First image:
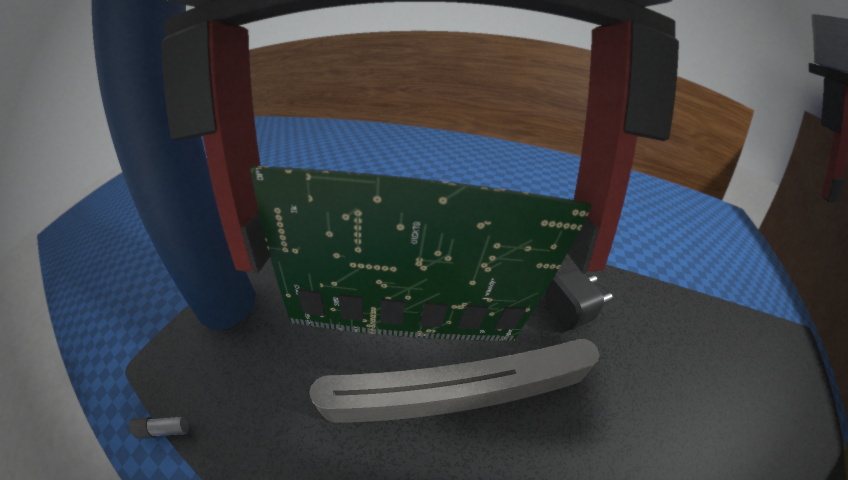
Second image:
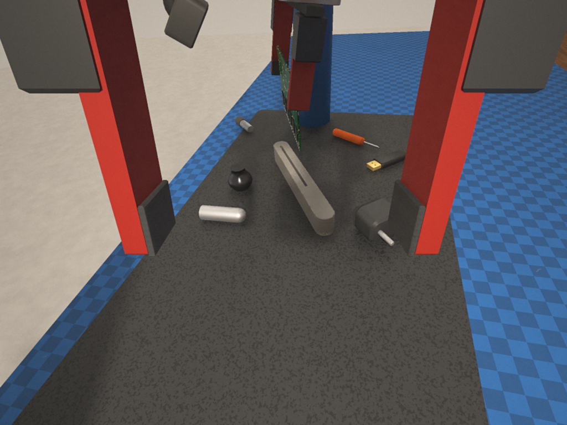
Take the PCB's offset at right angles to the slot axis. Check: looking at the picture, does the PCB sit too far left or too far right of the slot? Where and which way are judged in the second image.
Too far right
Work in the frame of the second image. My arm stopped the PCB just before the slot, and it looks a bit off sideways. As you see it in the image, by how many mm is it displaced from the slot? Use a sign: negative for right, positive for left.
-2 mm
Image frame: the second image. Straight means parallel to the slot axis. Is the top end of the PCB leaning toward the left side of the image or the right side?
Left side
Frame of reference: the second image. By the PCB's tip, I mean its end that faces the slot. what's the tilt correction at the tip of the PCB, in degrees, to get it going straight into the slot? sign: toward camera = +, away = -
+7°
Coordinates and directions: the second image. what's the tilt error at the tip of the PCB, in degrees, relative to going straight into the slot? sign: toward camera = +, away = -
-7°
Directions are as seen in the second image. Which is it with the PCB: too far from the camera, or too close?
Too far from the camera, 10 mm.
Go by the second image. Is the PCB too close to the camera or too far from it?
Too far
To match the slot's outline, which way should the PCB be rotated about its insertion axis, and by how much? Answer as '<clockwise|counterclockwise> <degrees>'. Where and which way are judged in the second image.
counterclockwise 8
